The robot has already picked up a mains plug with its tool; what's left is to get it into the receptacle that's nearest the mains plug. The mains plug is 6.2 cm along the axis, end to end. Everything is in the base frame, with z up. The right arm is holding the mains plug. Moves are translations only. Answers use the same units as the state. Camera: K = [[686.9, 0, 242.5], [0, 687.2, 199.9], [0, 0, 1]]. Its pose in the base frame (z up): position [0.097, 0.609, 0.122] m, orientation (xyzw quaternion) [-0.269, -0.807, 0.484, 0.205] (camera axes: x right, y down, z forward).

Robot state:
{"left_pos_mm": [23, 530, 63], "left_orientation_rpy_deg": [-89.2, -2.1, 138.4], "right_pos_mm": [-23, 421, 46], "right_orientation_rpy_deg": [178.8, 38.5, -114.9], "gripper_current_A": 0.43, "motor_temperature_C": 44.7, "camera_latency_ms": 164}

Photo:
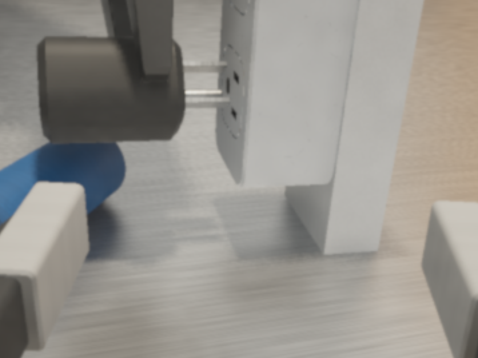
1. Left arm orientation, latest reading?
[-89.2, -2.1, 138.4]
